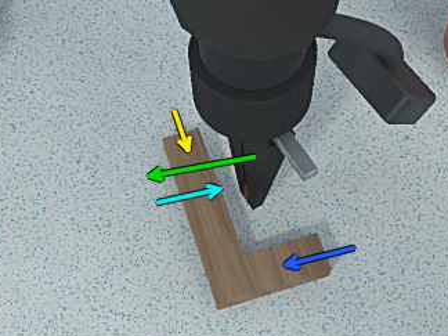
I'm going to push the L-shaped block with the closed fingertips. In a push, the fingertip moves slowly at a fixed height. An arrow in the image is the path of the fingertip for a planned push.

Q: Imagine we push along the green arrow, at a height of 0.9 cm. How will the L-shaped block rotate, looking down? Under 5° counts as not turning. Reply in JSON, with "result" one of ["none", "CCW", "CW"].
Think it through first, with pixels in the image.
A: The push goes from [254, 156] to [149, 176].
In the image, it goes mostly left.
The center of mass is at [229, 229].
The push's line passes above the center of mass.
Pushing left, above the center of mass, turns it counterclockwise.
Answer: {"result": "CCW"}
